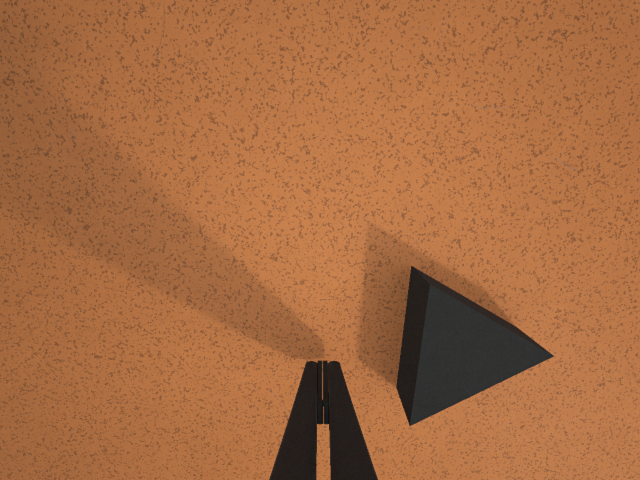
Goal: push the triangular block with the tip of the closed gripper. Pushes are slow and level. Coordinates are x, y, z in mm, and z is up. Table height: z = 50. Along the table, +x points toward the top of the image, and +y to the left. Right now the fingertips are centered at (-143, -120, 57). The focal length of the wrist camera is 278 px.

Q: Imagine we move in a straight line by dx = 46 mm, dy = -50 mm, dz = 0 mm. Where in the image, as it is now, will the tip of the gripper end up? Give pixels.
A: (434, 281)

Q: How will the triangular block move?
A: It slides, and turns clockwise by about 30° (seen from above).
